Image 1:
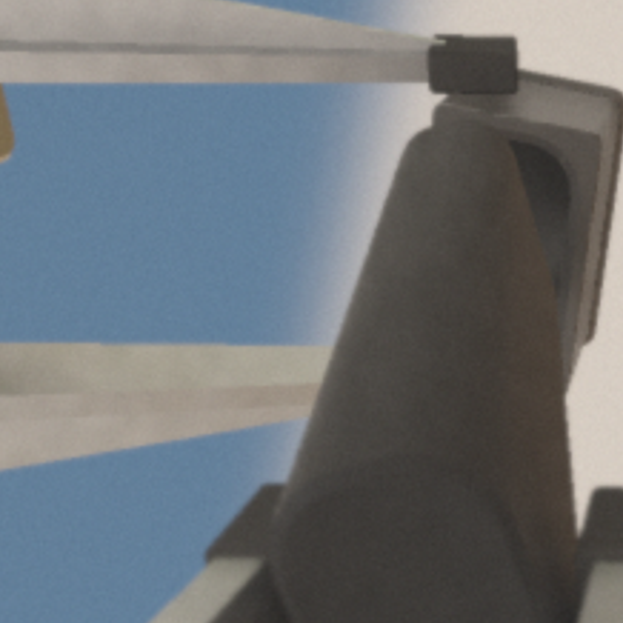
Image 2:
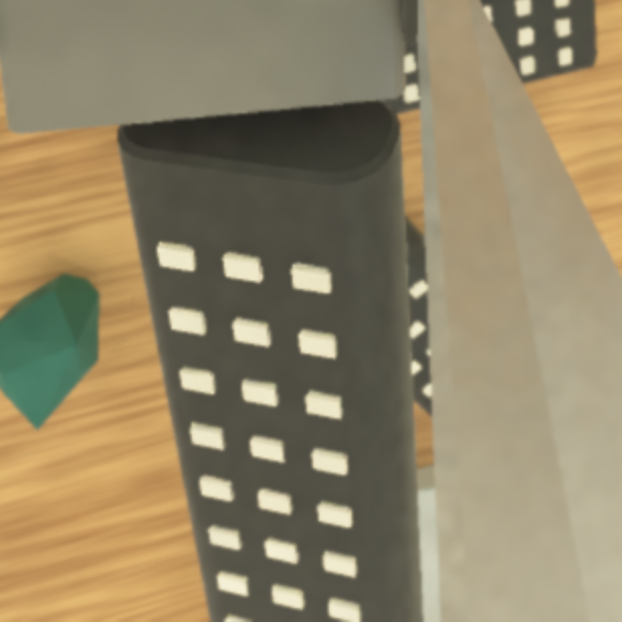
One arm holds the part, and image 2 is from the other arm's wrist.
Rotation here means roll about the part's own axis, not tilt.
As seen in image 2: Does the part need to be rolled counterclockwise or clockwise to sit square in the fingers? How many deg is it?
counterclockwise, 13°
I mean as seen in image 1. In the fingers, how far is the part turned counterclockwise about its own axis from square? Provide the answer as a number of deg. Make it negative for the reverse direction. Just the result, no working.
13
